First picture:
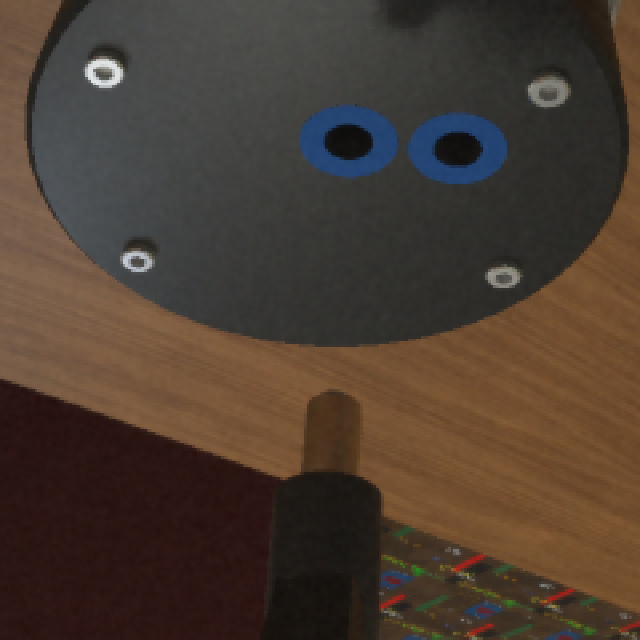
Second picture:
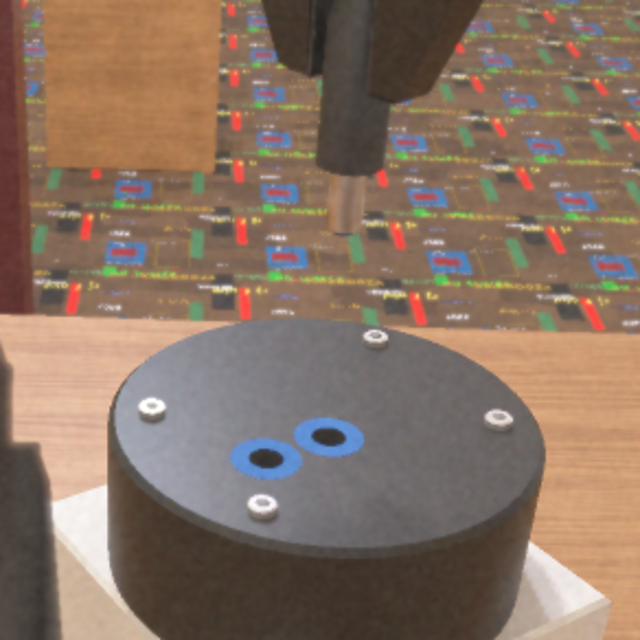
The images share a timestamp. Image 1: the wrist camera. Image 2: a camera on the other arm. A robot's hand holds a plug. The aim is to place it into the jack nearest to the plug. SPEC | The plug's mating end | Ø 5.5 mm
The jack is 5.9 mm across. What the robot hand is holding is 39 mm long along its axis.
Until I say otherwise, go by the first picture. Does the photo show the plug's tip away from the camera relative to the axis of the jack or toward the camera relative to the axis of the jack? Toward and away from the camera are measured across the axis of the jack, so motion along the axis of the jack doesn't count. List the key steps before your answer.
The first picture: tip at (334, 401), jack at (348, 142)
The second picture: tip at (343, 231), jack at (328, 437)
Let g be the gap along the axis, d the offset away from the first picture's camera, and s the offset to the right in the first picture
s ≈ 0.7 mm
In the first picture it looks 25.7 mm out along the axis: 0.66 g + 0.75 d = 25.7
In the second picture it looks -1.1 mm across the axis (right is positive): -0.64 d - 0.77 s = -1.1
Solving: g = 37.9 mm, d = 0.9 mm
So: Away

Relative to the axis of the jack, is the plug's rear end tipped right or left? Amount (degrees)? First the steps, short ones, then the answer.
Tip at (334, 401)
10 mm back along its center line: (329, 489)
If it were straight, that would be at (329, 488)
The difference has a component of 0.1 px left
At about 10.55 px/mm, that's 0.1 / 10.55 = 0.0 mm
Its rear end leans asin(0.0 / 10) = 0° that way
So: 0°
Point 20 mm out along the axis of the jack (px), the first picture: (337, 263)
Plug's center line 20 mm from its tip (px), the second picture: (355, 105)
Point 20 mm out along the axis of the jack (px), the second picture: (339, 333)
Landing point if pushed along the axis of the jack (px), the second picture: (322, 435)
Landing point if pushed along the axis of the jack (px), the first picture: (354, 147)
